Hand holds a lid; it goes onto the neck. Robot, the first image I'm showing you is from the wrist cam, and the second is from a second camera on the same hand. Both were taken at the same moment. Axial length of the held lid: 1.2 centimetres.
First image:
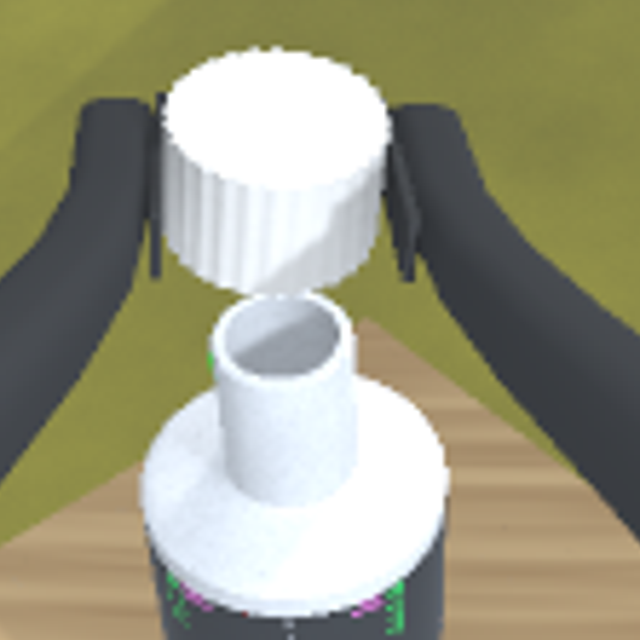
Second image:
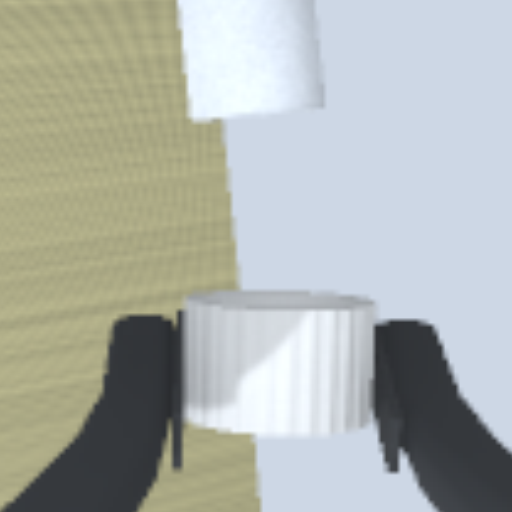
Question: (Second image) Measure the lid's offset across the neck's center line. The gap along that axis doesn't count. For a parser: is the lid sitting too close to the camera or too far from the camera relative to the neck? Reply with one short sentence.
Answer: It is too close to the camera.
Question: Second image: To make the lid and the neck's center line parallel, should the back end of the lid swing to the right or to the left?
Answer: Right
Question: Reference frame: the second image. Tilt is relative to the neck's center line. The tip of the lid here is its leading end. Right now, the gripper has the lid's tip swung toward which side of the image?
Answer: Right
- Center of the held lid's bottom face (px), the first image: x=269, y=222
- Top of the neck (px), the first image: x=281, y=336
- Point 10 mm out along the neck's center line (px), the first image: x=275, y=262
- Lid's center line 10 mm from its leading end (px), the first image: x=275, y=135
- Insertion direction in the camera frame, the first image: [0.14, 0.81, 0.56]
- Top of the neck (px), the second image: x=258, y=114
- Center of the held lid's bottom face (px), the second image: x=280, y=299
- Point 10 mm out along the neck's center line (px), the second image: x=268, y=210
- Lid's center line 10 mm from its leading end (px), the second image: x=277, y=397
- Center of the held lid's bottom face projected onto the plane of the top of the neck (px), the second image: x=261, y=114
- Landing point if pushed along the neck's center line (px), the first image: x=281, y=368
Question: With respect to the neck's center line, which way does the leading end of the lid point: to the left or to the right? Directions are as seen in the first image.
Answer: Left
